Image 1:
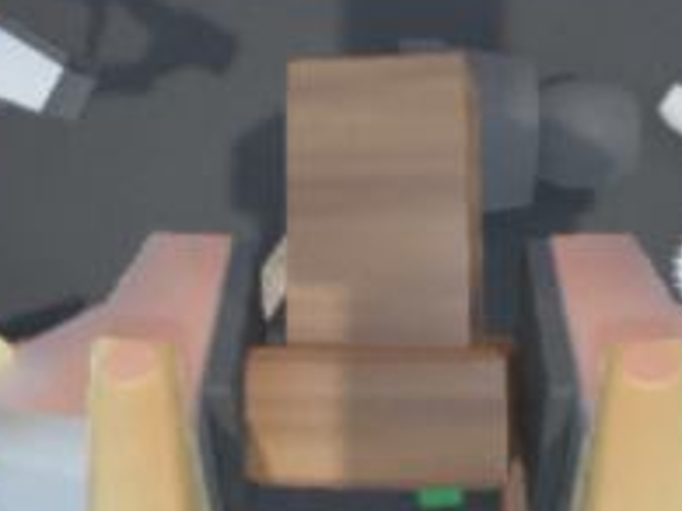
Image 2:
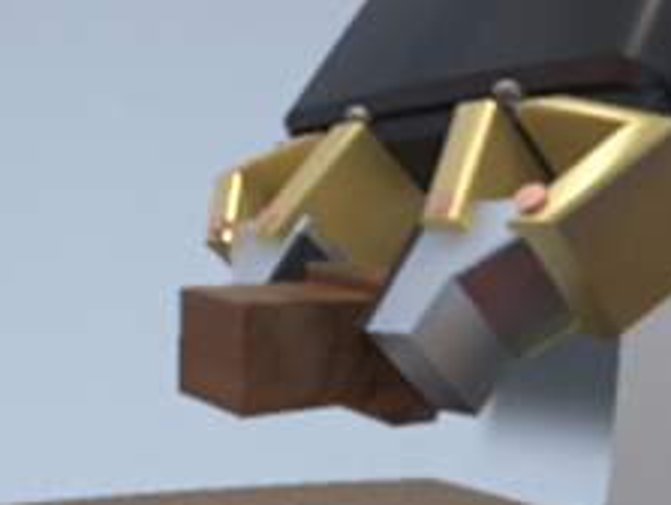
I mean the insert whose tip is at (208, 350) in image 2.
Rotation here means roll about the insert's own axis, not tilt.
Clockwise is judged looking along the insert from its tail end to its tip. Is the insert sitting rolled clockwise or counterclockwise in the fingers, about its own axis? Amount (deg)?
9° counterclockwise

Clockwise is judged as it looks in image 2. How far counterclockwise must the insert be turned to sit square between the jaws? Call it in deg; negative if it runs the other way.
+9

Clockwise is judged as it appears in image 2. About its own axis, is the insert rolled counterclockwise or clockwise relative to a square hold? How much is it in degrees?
9° clockwise

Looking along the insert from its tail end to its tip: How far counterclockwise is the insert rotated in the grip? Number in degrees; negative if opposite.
+9
